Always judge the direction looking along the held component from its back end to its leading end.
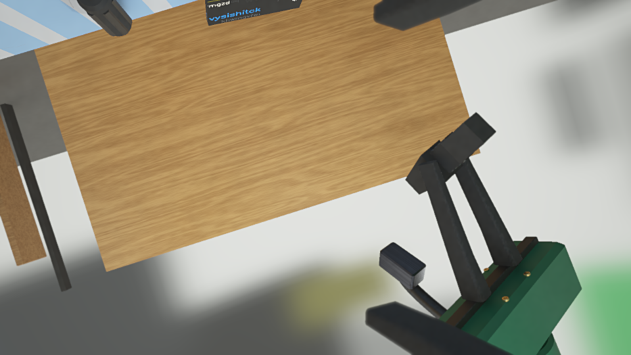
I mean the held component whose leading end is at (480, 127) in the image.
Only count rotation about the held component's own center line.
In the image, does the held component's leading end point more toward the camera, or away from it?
toward

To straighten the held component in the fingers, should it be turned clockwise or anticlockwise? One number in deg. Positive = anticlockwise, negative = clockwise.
5
